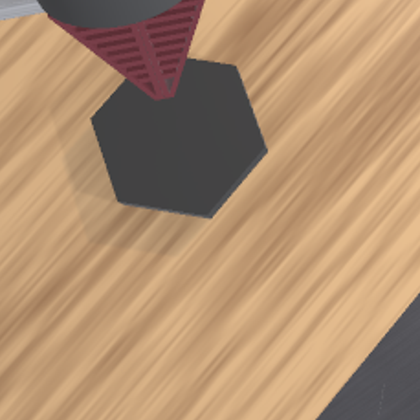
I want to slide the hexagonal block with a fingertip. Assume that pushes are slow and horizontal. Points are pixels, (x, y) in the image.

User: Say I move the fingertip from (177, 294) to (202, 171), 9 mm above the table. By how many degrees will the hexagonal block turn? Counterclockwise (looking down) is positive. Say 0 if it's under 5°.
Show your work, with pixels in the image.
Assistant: In the image, it goes mostly up.
The center of mass is at (180, 135).
The push's line passes right of the center of mass.
Pushing up, right of the center of mass, turns it counterclockwise.
Answer: 22
